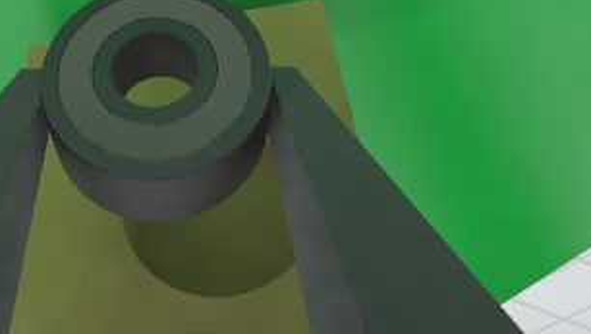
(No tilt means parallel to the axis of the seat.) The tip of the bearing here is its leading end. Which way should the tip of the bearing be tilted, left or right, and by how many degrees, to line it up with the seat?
Right, 7 degrees

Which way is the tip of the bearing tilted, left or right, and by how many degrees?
Left, 7 degrees

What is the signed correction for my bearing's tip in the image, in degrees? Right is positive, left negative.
7°

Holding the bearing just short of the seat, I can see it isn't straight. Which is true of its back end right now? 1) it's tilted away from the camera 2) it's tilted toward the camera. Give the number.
2

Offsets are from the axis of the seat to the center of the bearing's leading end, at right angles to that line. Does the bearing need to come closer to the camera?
Yes.

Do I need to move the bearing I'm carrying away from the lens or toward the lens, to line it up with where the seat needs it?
I need to move it toward the lens.

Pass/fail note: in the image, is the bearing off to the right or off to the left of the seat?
Off to the left
